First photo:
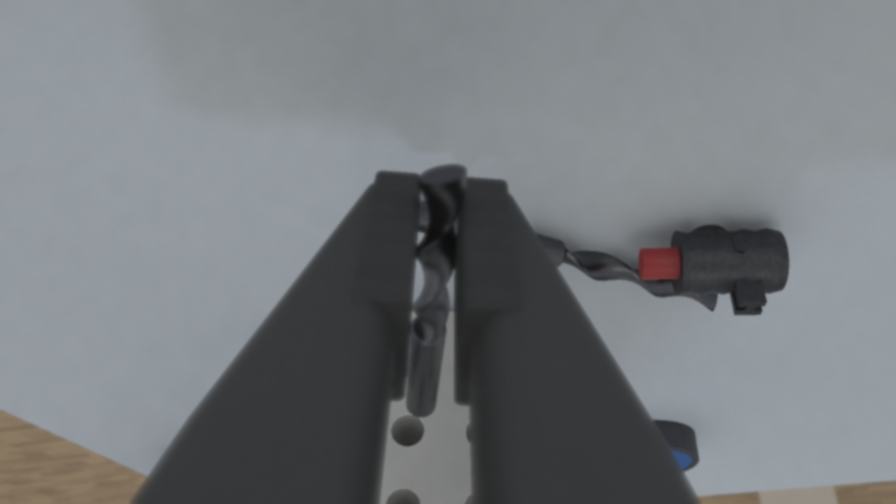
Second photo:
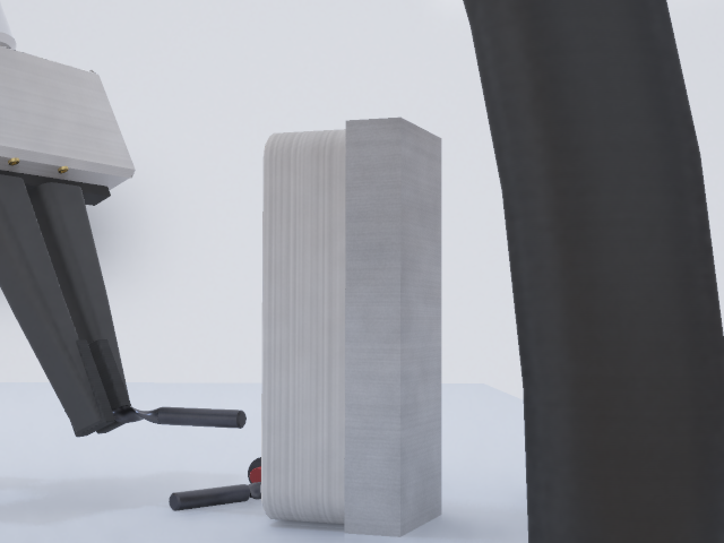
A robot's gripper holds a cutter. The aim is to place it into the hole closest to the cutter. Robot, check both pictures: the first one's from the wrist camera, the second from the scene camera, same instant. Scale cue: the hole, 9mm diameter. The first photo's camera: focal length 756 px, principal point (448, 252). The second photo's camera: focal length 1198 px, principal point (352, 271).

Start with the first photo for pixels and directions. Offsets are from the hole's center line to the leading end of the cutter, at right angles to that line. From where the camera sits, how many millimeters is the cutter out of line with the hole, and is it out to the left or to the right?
4.3 mm, to the right
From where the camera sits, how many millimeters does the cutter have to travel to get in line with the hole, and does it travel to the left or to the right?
4.3 mm, to the left
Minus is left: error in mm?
4.3 mm
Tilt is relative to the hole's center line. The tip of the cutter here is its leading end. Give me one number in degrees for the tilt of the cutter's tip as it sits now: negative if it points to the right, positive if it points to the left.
+5°
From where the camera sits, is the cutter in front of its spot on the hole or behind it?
in front
